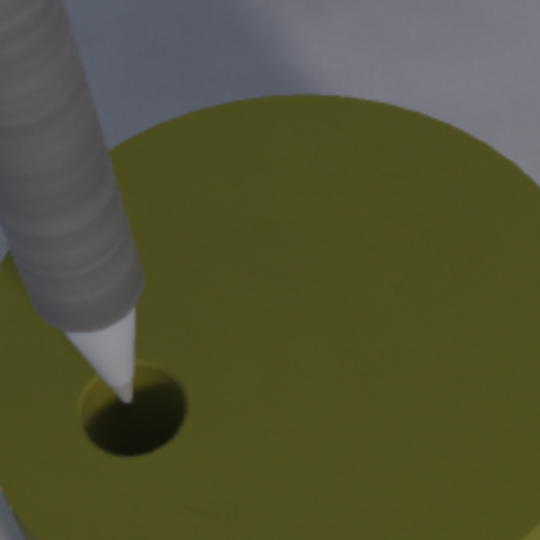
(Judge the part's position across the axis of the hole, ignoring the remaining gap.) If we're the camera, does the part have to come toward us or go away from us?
toward us
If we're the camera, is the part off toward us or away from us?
away from us
